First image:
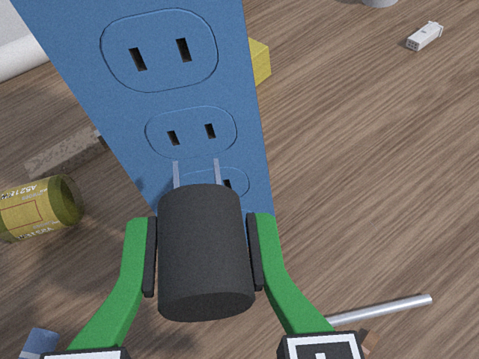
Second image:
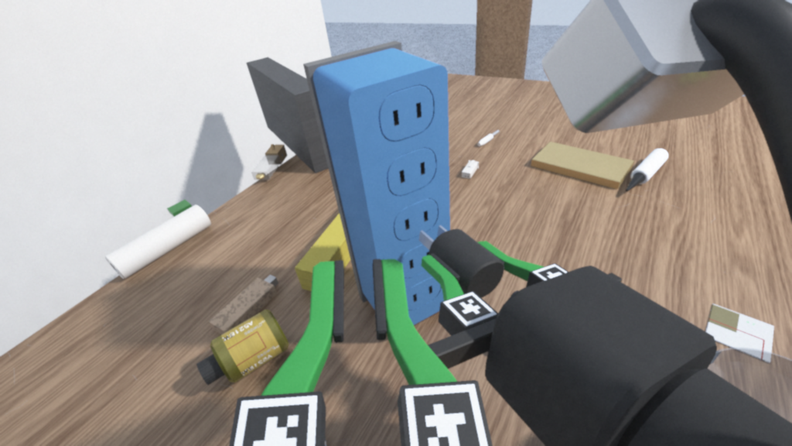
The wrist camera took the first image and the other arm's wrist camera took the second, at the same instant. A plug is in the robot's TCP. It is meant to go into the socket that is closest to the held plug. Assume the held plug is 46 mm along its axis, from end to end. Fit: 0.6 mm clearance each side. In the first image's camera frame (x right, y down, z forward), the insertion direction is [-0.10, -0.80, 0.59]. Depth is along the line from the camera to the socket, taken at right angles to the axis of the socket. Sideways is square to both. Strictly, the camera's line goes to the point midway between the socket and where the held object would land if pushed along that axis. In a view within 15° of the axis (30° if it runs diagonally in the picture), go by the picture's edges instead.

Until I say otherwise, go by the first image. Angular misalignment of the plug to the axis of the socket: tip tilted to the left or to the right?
Left
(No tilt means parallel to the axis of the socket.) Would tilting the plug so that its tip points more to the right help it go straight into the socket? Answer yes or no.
yes
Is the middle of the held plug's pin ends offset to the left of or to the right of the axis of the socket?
Right
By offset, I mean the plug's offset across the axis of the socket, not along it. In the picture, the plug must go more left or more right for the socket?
More left
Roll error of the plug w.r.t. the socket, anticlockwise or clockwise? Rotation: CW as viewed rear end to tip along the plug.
Clockwise
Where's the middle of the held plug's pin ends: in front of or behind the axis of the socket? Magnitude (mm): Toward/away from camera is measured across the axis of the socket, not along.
1.0 mm behind
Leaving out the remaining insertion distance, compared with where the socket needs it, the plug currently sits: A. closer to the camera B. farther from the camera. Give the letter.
B
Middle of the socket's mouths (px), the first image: (191, 134)
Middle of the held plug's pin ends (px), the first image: (195, 165)
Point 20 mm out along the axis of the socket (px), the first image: (193, 182)
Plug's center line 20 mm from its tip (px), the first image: (200, 218)
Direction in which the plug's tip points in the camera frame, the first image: [-0.13, -0.79, 0.59]
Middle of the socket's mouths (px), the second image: (416, 220)
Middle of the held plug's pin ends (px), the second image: (429, 232)
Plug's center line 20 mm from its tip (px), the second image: (451, 251)
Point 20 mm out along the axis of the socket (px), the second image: (436, 238)
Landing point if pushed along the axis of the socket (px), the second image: (417, 221)
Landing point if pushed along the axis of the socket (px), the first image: (194, 136)
